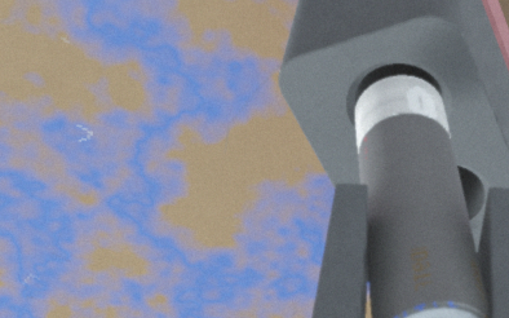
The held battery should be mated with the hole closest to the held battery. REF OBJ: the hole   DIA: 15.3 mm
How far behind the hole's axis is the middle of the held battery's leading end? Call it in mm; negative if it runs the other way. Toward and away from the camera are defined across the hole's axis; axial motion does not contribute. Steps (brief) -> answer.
Tip at (399, 111), hole at (399, 105)
Gap along the axis ≈ 8.0 mm
Pushed straight in, it lands at (401, 85)
Its miss has a component of 19.9 px toward the viewer
Scale that way ≈ 4.92 px/mm
Offset = 19.9 / 4.92 = 4.0 mm
Answer: -4.0
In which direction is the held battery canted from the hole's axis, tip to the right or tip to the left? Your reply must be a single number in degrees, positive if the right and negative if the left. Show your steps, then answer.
Tip at (399, 111)
30 mm back along its center line: (418, 234)
If it were straight, that would be at (394, 234)
The difference has a component of 24.4 px to the right
At about 7.44 px/mm, that's 24.4 / 7.44 = 3.3 mm
Its rear end leans asin(3.3 / 30) = 6° that way, so its tip points to the left
Answer: -6
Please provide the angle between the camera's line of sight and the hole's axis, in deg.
33°
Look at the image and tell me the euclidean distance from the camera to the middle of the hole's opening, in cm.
15.8 cm
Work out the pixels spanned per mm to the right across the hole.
5.9
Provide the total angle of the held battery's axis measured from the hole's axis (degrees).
6°
